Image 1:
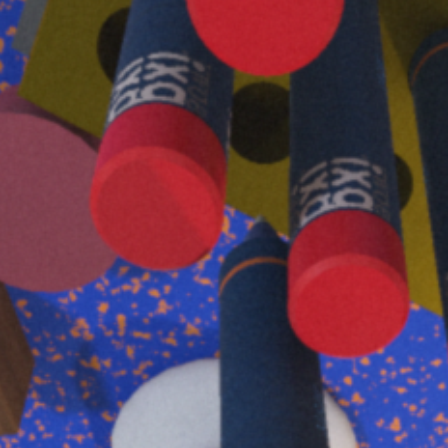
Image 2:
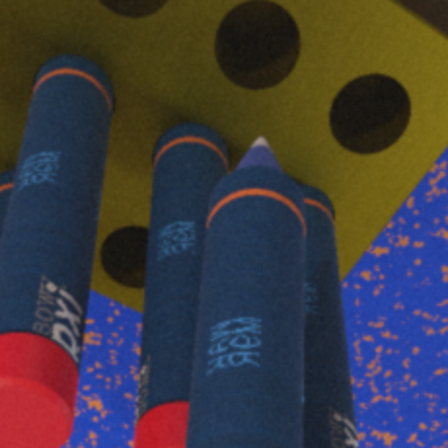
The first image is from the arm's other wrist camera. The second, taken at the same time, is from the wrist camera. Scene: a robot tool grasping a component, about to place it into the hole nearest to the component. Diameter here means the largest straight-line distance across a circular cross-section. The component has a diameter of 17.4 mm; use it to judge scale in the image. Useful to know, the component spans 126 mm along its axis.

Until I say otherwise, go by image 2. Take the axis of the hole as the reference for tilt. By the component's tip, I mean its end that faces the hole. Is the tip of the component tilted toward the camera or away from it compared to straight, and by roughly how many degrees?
Toward the camera, 2°

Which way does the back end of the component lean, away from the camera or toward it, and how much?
Away from the camera, 2 degrees.

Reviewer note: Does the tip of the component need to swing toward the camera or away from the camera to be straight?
The tip needs to swing 2° away from the camera.

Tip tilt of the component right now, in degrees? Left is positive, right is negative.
-3°

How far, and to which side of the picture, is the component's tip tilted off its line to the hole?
3° to the right
